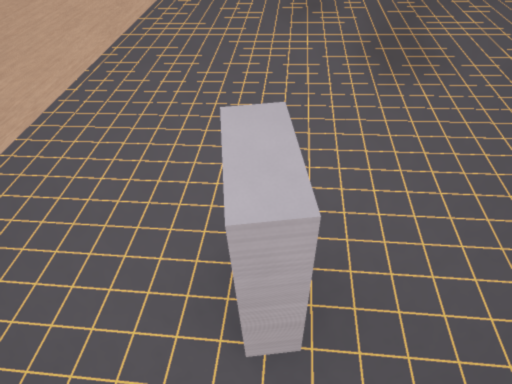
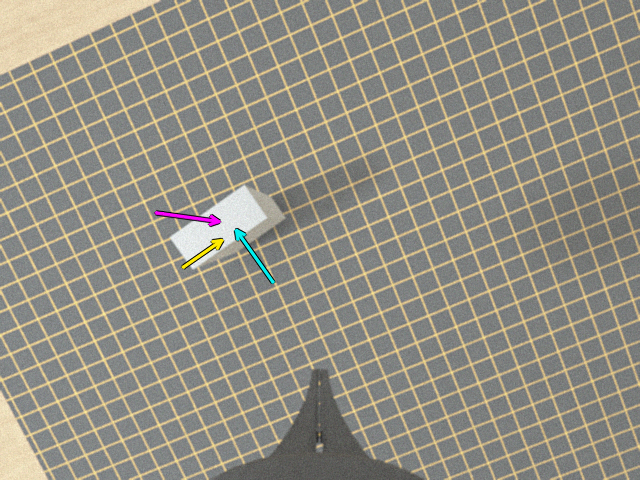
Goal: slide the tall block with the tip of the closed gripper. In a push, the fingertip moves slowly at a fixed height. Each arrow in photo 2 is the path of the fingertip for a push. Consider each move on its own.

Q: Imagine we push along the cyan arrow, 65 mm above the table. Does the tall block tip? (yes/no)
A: yes

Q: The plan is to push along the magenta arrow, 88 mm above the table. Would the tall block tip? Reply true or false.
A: true
